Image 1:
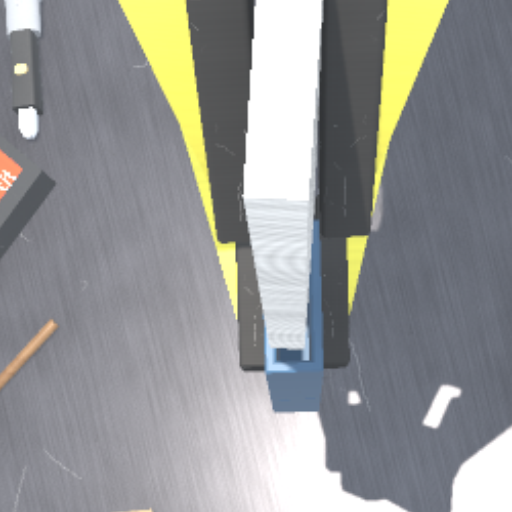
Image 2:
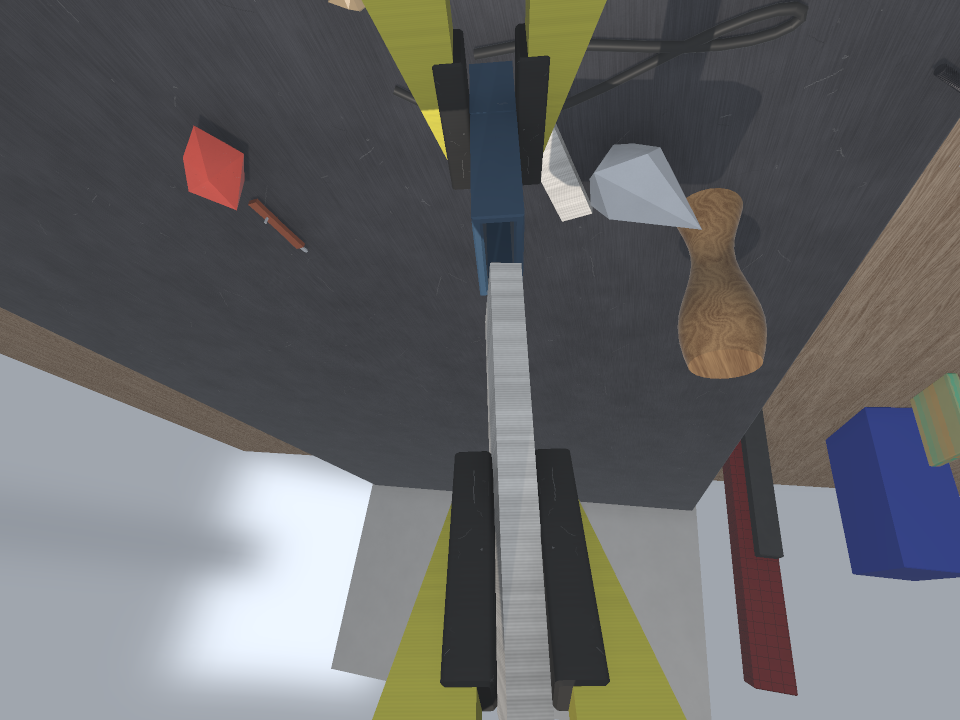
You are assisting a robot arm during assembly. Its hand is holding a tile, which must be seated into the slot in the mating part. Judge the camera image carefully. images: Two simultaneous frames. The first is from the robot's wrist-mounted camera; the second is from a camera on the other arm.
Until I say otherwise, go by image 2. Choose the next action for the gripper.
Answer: Turn the tile 6 degrees counterclockwise, as seen from its rear end. Then slide it straight in.

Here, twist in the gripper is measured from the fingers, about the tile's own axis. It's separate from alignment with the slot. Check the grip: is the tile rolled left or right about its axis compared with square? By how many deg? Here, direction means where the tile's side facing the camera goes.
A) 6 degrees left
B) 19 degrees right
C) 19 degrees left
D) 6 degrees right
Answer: D

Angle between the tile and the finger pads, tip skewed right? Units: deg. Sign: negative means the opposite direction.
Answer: 0
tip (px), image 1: [291, 282]
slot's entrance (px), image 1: [292, 296]
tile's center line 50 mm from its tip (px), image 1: [288, 187]
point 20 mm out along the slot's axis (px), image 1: [290, 266]
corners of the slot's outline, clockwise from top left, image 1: [272, 233], [307, 231], [311, 359], [276, 360]
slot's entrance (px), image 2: [499, 260]
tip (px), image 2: [501, 294]
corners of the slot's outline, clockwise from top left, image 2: [482, 225], [513, 223], [514, 289], [488, 290]
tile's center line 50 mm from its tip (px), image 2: [512, 519]
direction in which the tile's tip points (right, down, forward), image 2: [-0.02, -0.91, 0.42]
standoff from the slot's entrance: 9.9 mm
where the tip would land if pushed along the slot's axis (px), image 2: [499, 260]
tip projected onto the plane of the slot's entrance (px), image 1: [292, 296]
